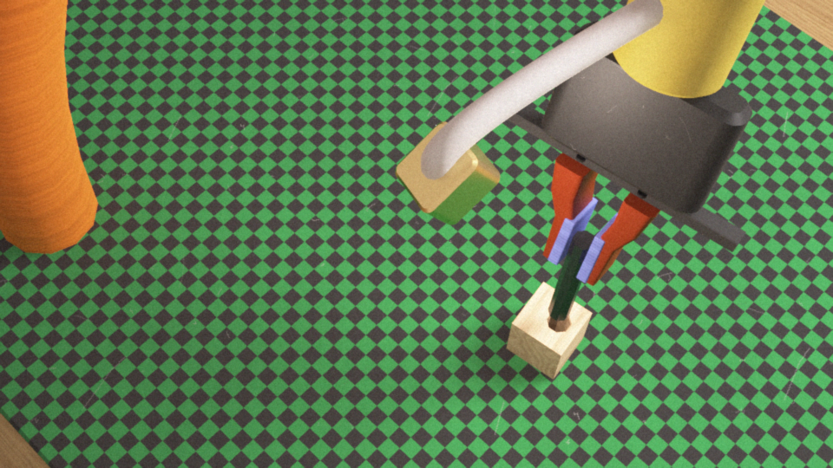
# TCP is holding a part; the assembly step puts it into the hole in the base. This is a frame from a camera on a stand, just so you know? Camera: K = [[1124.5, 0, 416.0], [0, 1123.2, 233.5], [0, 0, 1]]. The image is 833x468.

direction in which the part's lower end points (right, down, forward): [-0.08, 0.57, 0.82]
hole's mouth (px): (558, 321)
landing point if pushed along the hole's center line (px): (555, 321)
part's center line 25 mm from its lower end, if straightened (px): (564, 292)

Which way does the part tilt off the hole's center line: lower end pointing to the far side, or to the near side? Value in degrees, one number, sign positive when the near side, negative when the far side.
7

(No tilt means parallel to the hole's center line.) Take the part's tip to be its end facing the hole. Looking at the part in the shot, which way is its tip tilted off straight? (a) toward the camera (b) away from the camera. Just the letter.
a
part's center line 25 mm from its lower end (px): (567, 288)

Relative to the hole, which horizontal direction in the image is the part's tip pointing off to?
Left
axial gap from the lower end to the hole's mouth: 12.7 mm
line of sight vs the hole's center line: 26 degrees
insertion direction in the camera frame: [-0.02, 0.49, 0.87]
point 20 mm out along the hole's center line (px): (563, 306)
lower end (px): (558, 311)
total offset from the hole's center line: 1.7 mm
